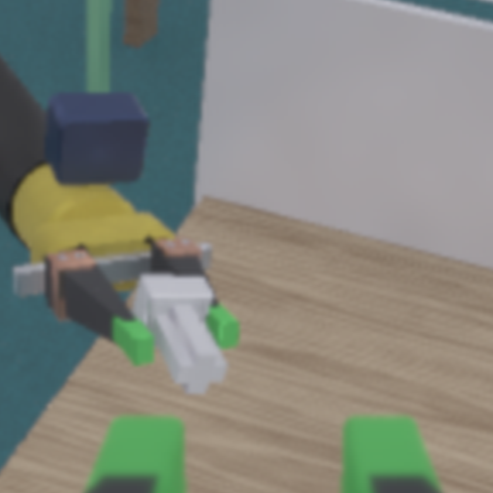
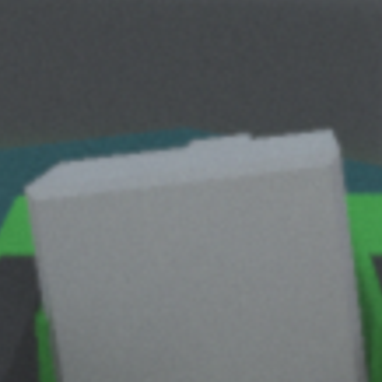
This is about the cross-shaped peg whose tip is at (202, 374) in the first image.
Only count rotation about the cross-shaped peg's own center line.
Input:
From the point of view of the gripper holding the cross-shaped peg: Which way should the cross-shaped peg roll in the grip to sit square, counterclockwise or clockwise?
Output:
clockwise
